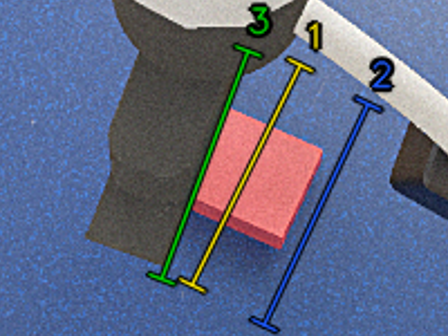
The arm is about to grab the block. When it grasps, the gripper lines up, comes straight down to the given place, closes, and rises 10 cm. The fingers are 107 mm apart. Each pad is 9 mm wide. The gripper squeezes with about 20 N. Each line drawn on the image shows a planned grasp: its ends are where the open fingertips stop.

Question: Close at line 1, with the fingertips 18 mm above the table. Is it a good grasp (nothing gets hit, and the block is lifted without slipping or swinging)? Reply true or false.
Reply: true
